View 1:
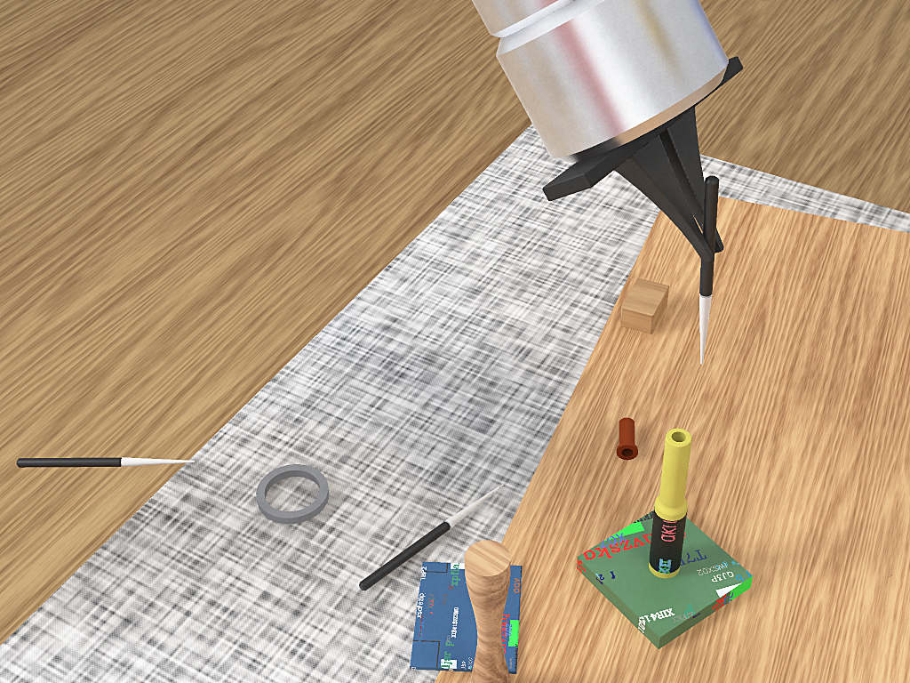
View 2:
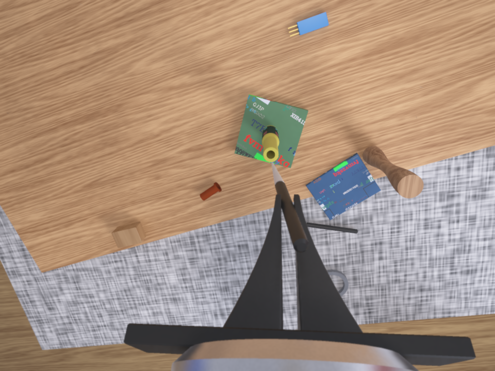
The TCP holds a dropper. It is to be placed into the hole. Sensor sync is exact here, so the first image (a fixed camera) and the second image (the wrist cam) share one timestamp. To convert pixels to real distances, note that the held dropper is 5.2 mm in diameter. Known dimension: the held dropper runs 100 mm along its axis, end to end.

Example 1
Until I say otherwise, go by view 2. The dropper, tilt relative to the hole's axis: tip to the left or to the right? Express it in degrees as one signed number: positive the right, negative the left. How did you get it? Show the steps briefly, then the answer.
Tip at (272, 163)
50 mm back along its center line: (282, 192)
If it were straight, that would be at (273, 191)
The difference has a component of 9.3 px to the right
At about 2.13 px/mm, that's 9.3 / 2.13 = 4.4 mm
Its rear end leans asin(4.4 / 50) = 5° that way, so its tip points to the left
Final answer: -5

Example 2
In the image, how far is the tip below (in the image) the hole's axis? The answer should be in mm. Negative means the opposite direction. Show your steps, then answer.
Tip at (272, 163), hole at (270, 154)
Gap along the axis ≈ 50.0 mm
Pushed straight in, it lands at (271, 145)
Its miss has a component of 9.4 px toward the top of the picture
Scale that way ≈ 1.28 px/mm
Offset = 9.4 / 1.28 = 7.3 mm
Final answer: -7.3

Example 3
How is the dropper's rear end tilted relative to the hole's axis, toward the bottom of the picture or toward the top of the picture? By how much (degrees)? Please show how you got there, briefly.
Tip at (272, 163)
50 mm back along its center line: (282, 192)
If it were straight, that would be at (273, 191)
The difference has a component of 0.5 px toward the bottom of the picture
At about 1.99 px/mm, that's 0.5 / 1.99 = 0.3 mm
Its rear end leans asin(0.3 / 50) = 0° that way
Final answer: 0°
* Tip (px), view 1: (701, 363)
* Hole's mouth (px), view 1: (678, 436)
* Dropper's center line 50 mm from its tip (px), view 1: (706, 277)
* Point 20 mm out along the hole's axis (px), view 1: (682, 405)
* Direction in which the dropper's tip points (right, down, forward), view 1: [0.09, 0.70, 0.70]
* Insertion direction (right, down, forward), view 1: [0.03, 0.75, 0.66]
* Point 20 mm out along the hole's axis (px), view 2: (270, 161)
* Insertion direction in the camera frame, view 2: [0.06, -0.33, 0.94]
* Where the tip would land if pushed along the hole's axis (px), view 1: (691, 444)

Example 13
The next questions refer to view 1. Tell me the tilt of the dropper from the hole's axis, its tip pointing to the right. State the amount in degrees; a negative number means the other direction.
3

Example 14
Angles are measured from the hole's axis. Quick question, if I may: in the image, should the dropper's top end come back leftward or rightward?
It should come back 3° rightward.
